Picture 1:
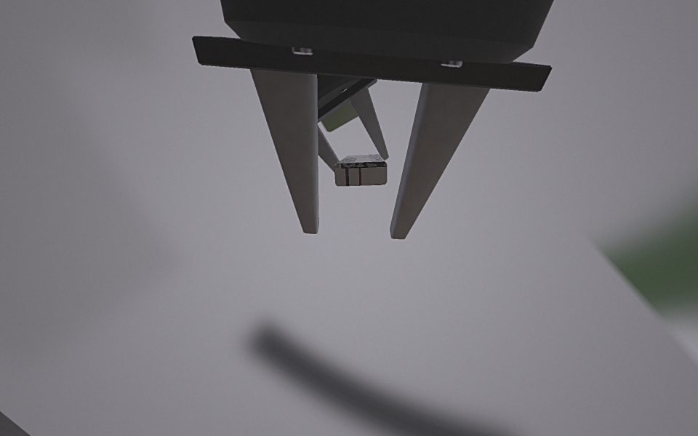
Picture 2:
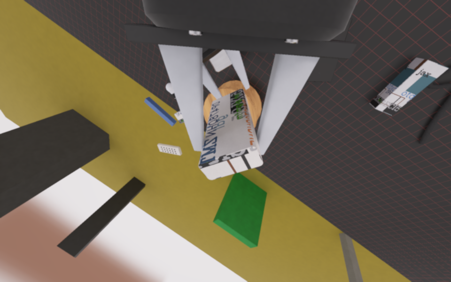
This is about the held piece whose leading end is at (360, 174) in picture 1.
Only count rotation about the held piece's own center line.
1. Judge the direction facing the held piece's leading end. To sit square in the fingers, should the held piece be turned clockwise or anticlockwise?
Anticlockwise
